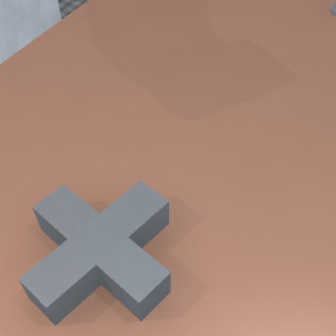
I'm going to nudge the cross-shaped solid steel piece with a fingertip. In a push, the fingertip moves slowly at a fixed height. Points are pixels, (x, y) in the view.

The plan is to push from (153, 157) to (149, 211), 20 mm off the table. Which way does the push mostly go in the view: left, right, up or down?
down

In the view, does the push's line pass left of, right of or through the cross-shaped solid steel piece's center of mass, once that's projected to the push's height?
Right of it

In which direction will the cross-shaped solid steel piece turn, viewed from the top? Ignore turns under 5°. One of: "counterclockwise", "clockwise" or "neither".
clockwise
